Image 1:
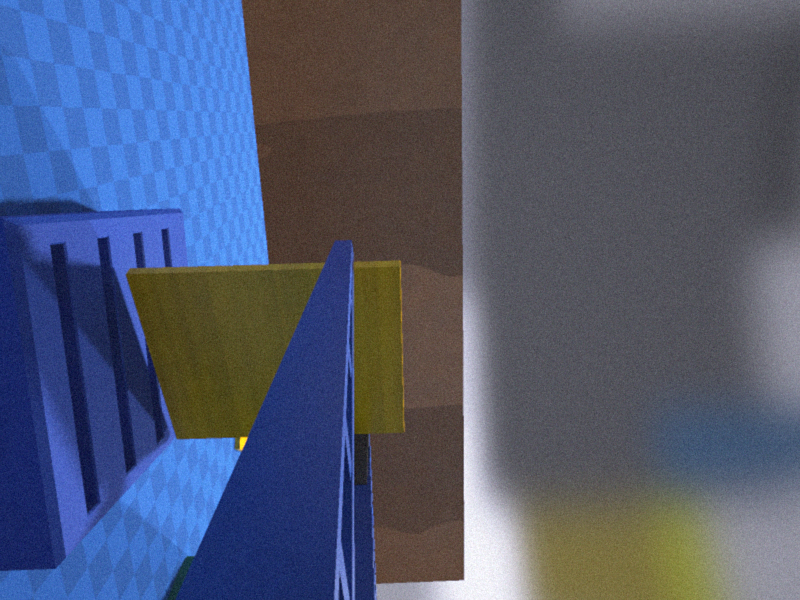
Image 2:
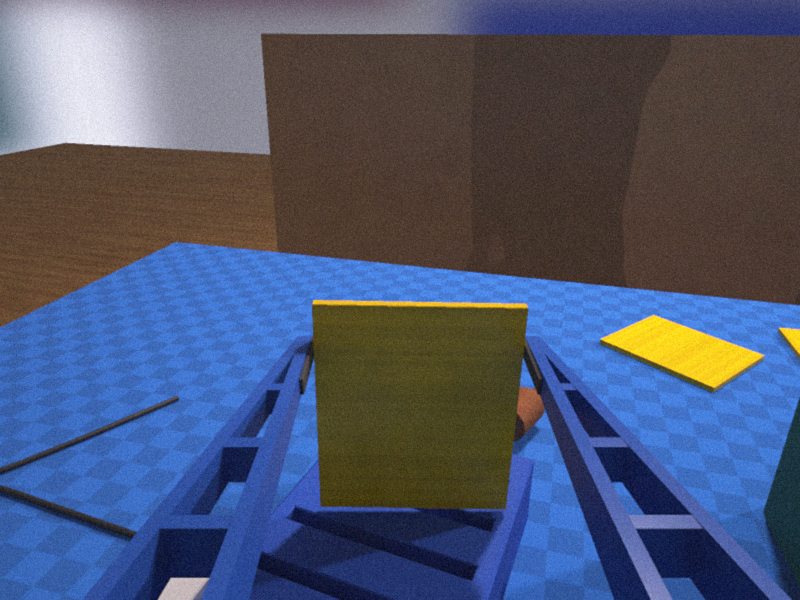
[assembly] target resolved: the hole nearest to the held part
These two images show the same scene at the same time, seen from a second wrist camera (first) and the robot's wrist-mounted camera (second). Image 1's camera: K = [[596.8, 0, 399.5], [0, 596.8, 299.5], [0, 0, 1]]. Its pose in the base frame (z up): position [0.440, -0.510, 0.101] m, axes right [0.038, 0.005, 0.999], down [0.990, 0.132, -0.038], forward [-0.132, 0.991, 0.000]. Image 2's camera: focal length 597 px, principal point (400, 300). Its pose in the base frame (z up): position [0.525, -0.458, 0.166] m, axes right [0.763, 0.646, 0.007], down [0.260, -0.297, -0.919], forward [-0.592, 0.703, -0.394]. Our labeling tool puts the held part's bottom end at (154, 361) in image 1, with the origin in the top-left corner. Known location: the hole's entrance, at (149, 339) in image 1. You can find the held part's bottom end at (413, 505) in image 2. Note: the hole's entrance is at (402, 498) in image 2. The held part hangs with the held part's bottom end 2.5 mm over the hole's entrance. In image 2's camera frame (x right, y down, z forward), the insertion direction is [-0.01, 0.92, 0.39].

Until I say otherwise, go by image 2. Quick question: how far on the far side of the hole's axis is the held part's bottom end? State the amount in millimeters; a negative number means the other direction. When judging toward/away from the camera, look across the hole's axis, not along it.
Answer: -5.9
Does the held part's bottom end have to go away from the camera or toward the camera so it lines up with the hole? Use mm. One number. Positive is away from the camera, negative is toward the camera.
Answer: 5.9
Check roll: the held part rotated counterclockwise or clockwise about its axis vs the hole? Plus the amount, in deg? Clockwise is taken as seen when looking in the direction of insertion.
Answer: 22.8° counterclockwise
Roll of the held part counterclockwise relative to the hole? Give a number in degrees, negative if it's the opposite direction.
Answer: 22.8
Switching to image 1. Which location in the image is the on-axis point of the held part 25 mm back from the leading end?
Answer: (243, 358)
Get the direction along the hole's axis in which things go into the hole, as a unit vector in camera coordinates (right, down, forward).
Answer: [-1.00, 0.04, 0.00]
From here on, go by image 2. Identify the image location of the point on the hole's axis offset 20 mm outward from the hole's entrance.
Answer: (402, 448)
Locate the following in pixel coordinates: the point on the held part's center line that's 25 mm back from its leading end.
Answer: (415, 440)
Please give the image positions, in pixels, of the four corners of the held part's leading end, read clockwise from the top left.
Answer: (321, 500), (504, 503), (505, 509), (320, 507)
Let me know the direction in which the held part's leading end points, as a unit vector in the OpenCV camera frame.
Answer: [-0.02, 0.92, 0.39]
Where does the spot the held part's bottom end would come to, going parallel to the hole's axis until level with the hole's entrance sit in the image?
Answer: (413, 511)
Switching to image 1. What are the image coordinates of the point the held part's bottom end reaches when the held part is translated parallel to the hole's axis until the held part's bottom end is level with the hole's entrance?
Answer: (145, 361)
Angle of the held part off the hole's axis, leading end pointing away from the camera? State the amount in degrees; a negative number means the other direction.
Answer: -0.4
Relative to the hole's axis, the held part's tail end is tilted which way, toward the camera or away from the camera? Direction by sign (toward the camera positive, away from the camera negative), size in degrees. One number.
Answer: -0.4
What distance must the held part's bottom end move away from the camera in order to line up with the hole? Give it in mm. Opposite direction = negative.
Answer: 2.7
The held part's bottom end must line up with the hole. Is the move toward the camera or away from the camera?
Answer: away
